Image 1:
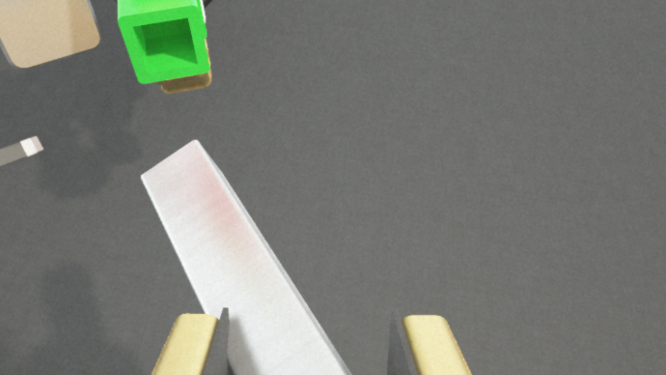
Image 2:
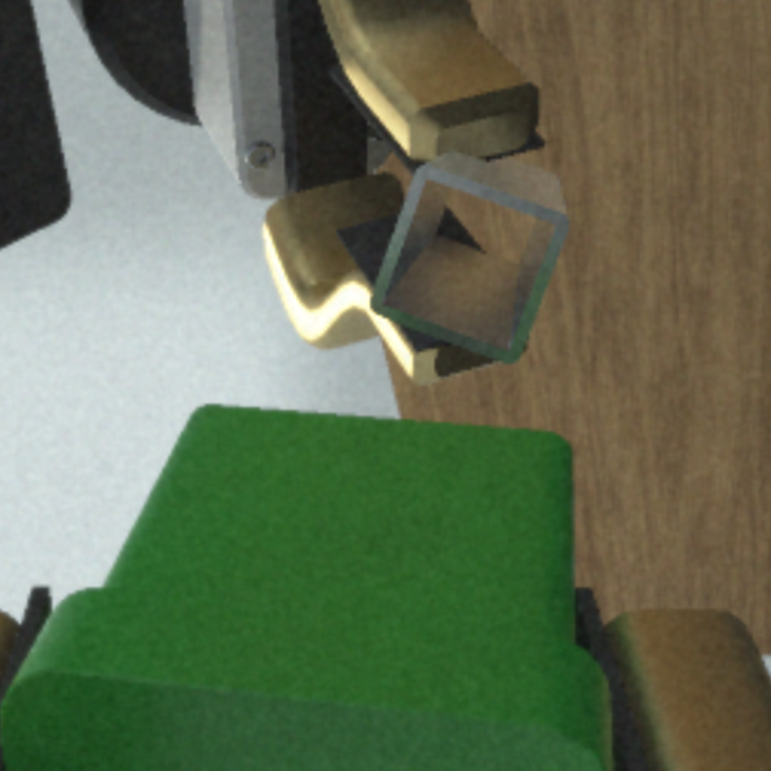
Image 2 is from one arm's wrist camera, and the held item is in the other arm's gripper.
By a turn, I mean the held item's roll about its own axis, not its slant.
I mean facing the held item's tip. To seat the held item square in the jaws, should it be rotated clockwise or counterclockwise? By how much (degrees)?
counterclockwise, 17.2 degrees
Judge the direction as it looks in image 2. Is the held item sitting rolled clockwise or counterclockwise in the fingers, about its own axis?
clockwise
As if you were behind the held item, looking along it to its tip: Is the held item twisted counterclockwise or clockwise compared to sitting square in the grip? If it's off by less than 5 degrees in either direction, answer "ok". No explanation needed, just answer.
counterclockwise
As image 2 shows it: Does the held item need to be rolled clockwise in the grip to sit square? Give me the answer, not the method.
no
